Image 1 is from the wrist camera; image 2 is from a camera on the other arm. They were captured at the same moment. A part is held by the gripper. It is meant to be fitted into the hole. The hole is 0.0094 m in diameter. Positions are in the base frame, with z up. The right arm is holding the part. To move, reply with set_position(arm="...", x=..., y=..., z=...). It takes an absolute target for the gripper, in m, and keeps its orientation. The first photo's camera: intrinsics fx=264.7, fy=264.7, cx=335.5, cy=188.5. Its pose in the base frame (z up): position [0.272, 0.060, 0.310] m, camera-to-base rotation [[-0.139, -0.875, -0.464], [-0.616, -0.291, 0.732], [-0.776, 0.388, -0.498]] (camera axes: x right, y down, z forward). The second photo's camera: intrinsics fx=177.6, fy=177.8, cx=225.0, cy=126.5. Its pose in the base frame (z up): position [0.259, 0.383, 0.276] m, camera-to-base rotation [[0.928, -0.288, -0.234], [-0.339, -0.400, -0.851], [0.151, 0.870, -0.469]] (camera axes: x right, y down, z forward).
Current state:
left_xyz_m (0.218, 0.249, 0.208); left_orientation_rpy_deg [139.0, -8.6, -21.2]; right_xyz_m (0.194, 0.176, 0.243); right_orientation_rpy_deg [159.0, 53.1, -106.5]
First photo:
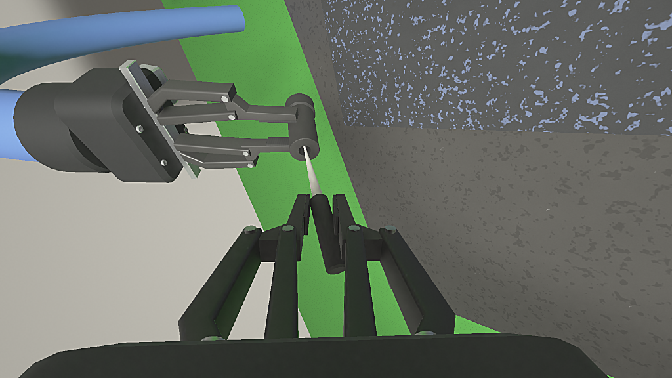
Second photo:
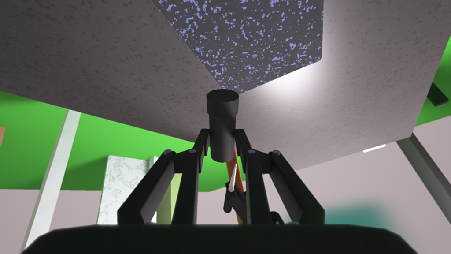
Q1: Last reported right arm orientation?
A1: [159.0, 53.1, -106.5]
